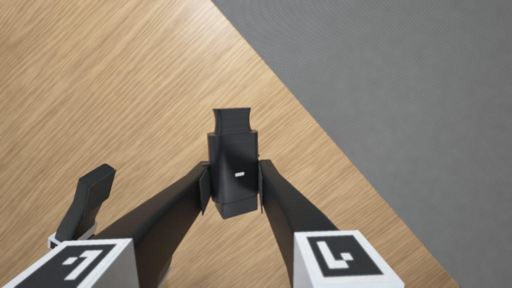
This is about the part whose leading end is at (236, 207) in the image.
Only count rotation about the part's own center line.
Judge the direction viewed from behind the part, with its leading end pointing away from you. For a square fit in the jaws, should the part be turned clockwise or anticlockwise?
clockwise
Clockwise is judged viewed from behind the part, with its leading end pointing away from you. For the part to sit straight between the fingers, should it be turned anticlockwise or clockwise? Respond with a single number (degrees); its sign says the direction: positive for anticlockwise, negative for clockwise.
-25
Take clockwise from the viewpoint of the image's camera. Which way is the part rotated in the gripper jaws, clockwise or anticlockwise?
anticlockwise
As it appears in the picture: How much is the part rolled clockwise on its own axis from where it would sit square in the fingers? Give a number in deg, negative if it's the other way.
-25
